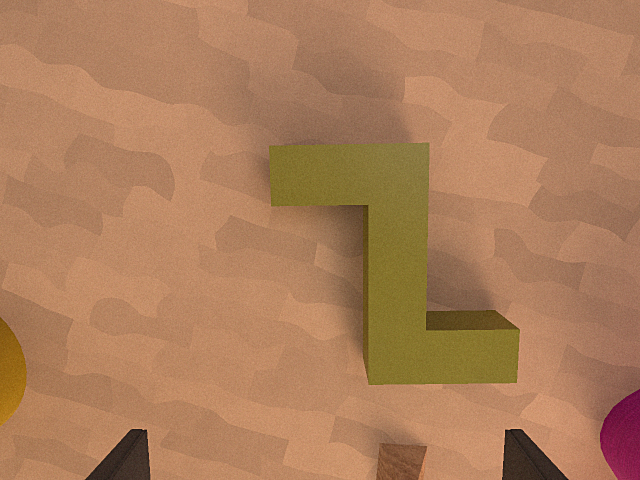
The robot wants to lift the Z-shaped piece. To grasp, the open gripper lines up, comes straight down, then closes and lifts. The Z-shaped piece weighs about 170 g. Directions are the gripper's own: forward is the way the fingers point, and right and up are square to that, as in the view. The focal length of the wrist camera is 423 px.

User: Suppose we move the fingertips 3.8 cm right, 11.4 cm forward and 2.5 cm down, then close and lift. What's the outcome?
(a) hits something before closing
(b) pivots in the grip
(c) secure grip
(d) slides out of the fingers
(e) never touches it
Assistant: a
